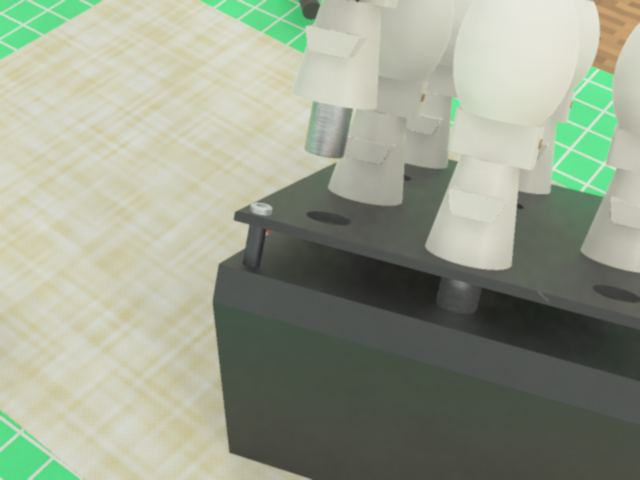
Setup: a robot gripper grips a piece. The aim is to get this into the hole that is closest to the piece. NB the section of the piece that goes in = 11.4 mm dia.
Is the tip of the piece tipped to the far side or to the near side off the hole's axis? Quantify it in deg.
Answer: 1° to the near side
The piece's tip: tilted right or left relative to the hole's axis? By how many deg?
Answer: 0°
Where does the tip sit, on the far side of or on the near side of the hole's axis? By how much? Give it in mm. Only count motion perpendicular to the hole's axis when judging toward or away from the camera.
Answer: 2.2 mm to the far side
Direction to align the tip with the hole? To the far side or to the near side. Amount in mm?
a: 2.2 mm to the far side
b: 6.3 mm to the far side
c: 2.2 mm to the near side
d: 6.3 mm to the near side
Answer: c
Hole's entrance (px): (328, 218)
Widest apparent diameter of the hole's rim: 46 px
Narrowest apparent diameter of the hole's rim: 11 px
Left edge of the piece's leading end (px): (304, 149)
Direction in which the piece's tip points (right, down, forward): [-0.19, 0.95, 0.25]
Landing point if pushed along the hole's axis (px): (312, 213)
